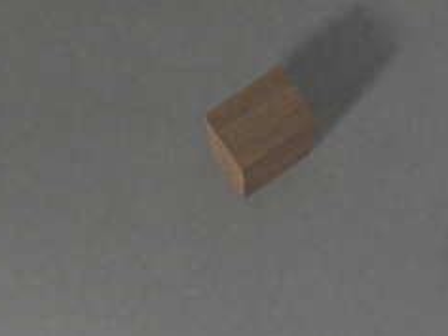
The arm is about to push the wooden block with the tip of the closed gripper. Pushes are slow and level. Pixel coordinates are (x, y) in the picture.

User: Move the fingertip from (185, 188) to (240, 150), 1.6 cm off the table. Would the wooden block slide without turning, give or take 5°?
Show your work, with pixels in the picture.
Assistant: In the picture, it goes mostly right.
The center of mass is at (260, 136).
The push's line passes through the center of mass.
Pushing right, through the center of mass, slides it with almost no turn.
Answer: Yes
